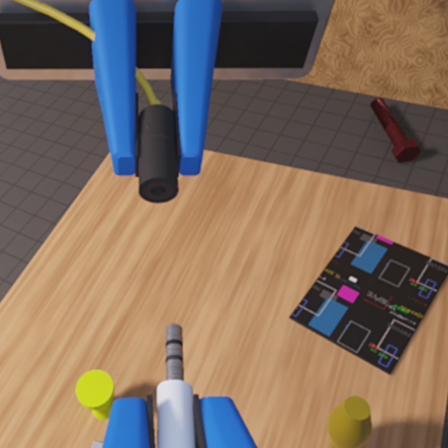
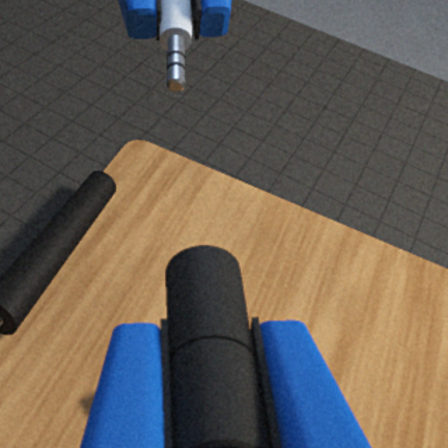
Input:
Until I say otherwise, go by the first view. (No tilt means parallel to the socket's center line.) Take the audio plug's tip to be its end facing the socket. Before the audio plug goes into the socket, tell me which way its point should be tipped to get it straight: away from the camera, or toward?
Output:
Toward
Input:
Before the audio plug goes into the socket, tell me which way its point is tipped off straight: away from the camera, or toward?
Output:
Away
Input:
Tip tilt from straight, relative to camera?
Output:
11° away from the camera.
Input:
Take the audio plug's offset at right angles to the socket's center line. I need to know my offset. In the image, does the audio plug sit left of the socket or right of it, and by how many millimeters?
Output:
Right of it, 2 mm
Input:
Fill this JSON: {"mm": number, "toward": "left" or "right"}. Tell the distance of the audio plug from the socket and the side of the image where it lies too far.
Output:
{"mm": 2, "toward": "right"}
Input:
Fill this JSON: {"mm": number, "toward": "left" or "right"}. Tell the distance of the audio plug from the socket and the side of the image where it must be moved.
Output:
{"mm": 2, "toward": "left"}
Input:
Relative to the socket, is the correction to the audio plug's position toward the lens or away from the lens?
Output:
Away from the lens
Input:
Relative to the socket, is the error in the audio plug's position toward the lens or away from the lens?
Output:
Toward the lens
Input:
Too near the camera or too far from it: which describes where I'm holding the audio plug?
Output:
Too near the camera.
